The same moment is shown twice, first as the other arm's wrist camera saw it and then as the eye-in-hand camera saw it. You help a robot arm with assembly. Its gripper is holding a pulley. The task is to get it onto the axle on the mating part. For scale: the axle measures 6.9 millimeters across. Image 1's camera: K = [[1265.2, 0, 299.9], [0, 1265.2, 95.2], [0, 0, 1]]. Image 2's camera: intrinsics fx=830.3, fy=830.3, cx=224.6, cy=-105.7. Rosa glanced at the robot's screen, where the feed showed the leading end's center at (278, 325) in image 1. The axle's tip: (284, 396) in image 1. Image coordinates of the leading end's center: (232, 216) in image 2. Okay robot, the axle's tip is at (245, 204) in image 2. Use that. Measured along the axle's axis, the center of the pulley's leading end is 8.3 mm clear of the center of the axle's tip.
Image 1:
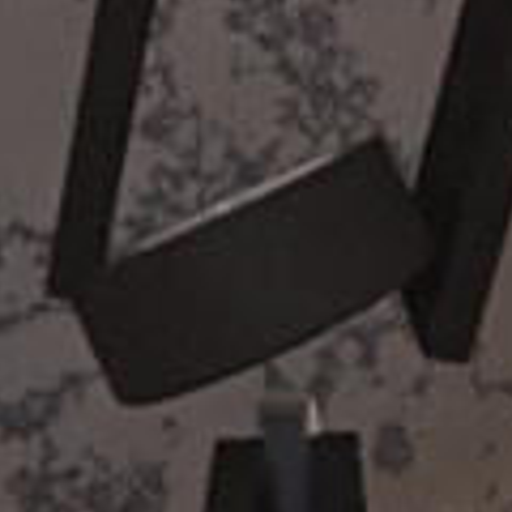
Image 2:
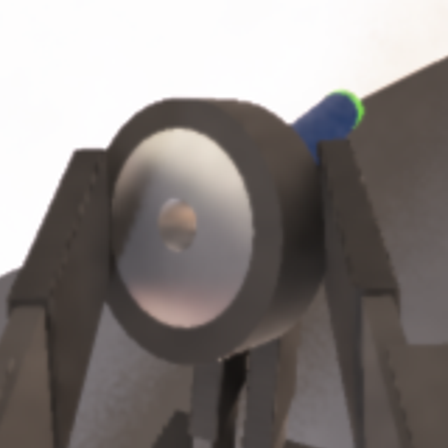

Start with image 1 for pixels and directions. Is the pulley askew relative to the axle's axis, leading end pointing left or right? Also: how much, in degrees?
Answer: 21 degrees right
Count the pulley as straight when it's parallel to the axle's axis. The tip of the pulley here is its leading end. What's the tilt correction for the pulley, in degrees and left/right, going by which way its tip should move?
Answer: 21° left
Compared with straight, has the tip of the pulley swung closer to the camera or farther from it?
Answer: closer
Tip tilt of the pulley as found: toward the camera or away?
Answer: As found, the tip is tilted 6° toward the camera.
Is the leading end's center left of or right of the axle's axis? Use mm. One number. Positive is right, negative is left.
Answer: -0.2
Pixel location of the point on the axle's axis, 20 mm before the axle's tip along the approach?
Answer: (273, 224)
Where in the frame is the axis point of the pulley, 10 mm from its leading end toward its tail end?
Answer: (241, 246)
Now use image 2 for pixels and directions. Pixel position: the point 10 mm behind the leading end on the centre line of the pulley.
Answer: (196, 221)
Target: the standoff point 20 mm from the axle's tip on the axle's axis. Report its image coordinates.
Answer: (213, 235)
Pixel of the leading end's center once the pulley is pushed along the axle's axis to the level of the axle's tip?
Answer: (244, 204)
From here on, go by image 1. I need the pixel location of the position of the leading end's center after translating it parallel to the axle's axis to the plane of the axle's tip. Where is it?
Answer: (283, 396)
